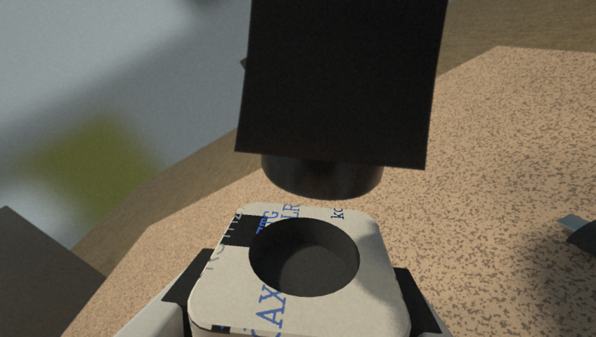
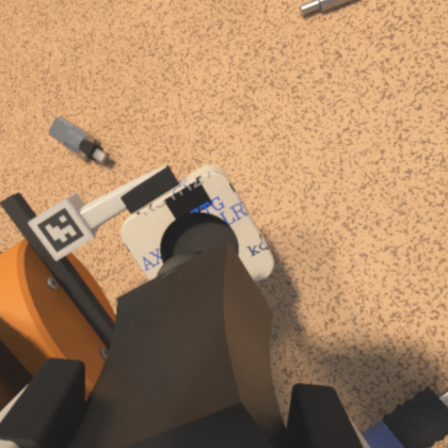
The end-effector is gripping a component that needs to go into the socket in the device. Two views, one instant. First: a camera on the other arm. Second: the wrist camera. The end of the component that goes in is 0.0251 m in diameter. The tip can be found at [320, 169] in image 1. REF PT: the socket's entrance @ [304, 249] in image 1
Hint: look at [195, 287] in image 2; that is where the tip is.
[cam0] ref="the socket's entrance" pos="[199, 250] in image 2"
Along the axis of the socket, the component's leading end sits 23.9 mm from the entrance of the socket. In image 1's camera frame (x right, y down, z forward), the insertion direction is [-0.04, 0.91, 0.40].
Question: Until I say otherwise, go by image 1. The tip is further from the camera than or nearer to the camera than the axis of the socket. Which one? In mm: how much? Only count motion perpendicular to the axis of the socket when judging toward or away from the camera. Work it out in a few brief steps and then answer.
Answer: Image 1: tip at [320, 169], socket at [304, 249]
Image 2: tip at [195, 287], socket at [199, 250]
Let g be the gap along the axis, d the offset away from image 1's camera, and s the offset to the right in image 1
s ≈ 2.3 mm
In image 1 it looks 16.5 mm out along the axis: 0.75 g + 0.66 d - 0.01 s = 16.5
In image 2 it looks -0.4 mm across the axis (right is positive): 0.84 d + 0.54 s = -0.4
Solving: g = 23.8 mm, d = -2.0 mm
So: Nearer, 2.0 mm
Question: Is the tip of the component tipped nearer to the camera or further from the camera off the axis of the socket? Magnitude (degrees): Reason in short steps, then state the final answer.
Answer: If it were straight, the component would be seen about 66° from end-on
It's seen about 64° from end-on
Its back end leans 66 - 64 = 2° nearer to the camera, so its tip points further from the camera
So: Further, 2°
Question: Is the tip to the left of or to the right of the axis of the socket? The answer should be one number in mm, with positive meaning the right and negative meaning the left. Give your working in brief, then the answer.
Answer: Tip at [320, 169], socket at [304, 249]
Gap along the axis ≈ 23.9 mm
Pushed straight in, it lands at [312, 255]
Its miss has a component of 8.8 px to the right
Scale that way ≈ 3.91 px/mm
Offset = 8.8 / 3.91 = 2.3 mm
So: +2.3
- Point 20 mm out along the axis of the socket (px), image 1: [308, 180]
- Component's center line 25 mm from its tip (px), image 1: [336, 37]
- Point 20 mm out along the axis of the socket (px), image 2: [197, 273]
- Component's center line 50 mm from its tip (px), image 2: [182, 423]
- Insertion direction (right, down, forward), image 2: [0.08, -0.31, 0.95]
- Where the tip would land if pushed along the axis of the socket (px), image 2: [197, 257]
